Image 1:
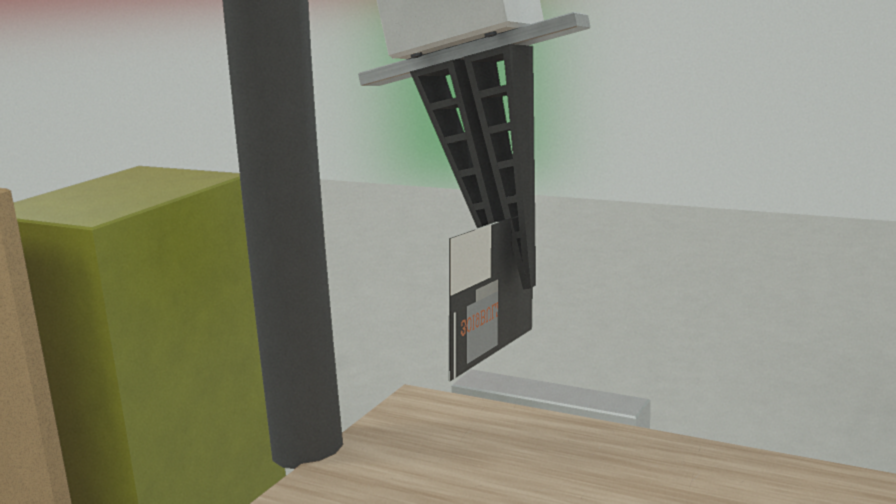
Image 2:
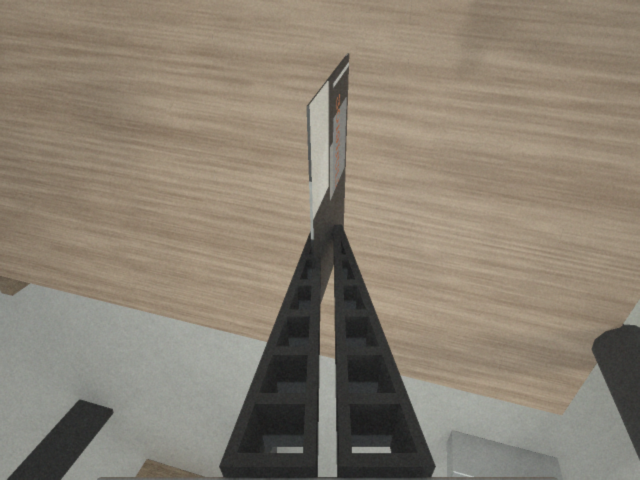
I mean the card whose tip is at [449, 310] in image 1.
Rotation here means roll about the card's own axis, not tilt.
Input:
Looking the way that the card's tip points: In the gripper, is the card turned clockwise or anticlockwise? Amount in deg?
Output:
Anticlockwise, 14°
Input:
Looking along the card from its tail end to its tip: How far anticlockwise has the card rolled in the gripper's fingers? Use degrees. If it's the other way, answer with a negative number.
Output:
+14
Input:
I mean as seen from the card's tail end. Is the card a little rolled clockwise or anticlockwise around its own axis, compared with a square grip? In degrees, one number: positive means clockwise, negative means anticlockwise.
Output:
-14
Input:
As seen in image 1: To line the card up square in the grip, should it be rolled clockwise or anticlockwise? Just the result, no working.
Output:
Anticlockwise
